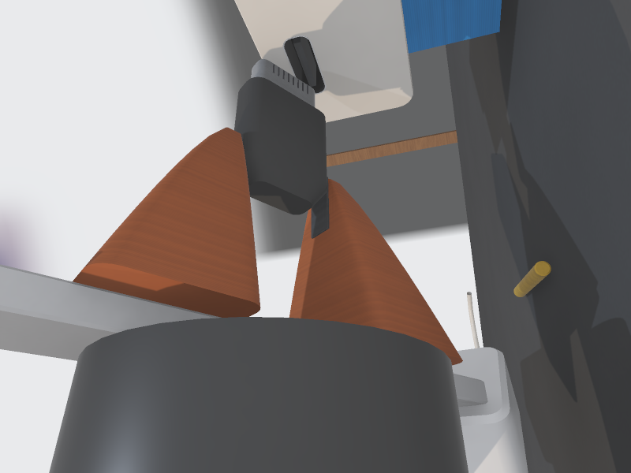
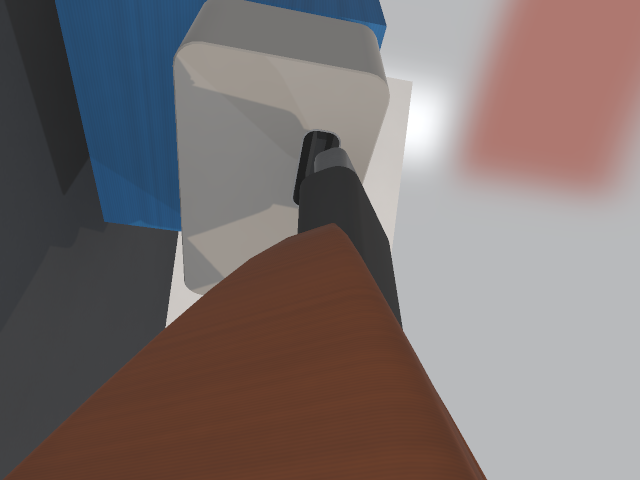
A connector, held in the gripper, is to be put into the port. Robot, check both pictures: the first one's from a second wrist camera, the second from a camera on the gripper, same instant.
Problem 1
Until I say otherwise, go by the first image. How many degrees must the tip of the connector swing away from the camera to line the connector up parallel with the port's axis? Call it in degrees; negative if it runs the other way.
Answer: 0
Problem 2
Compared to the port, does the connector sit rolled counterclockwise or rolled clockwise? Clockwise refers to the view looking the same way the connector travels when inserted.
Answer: Counterclockwise
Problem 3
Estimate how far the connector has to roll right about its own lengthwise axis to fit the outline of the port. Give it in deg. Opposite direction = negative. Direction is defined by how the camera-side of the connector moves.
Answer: 35
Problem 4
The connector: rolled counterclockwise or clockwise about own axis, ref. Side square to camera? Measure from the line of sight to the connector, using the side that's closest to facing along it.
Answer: Clockwise
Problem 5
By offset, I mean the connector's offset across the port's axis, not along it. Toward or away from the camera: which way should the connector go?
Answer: Toward the camera
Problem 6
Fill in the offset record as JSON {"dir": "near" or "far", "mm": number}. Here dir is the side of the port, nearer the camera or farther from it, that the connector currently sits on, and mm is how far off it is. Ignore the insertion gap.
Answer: {"dir": "far", "mm": 2.4}
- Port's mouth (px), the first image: [305, 67]
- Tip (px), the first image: [284, 81]
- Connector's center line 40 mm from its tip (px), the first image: [279, 192]
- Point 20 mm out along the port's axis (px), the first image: [305, 117]
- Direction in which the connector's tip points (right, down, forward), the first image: [-0.01, -0.86, 0.50]
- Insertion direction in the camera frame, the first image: [-0.01, -0.86, 0.50]
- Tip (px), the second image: [345, 185]
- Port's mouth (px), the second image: [314, 172]
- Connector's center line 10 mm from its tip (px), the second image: [347, 216]
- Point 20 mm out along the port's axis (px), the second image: [314, 236]
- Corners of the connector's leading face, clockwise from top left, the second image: [310, 155], [342, 143], [375, 212], [347, 221]
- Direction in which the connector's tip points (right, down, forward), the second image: [0.00, -0.71, 0.70]
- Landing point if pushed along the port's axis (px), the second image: [344, 175]
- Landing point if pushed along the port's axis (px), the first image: [284, 73]
